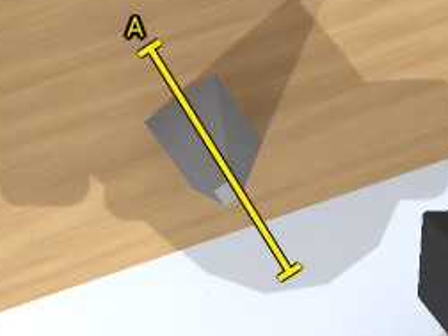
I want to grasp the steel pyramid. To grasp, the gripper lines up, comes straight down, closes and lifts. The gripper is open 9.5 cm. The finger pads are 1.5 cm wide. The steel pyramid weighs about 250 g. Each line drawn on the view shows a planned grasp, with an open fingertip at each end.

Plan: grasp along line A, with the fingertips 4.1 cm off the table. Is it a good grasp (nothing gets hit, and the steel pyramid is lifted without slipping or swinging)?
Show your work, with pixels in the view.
Open fingertips: (149, 48) and (289, 272)
Way in: clear.
The fingers overlap it by 2.5 cm from their tips.
Width at the pads: 1.7 cm
Once gripped, the pads press on it about 10° from head-on.
Weight: about 250 g
Center of mass: (209, 146), 0.1 cm horizontally from the middle of where it's gripped
The pads can hold that.
Answer: Yes.
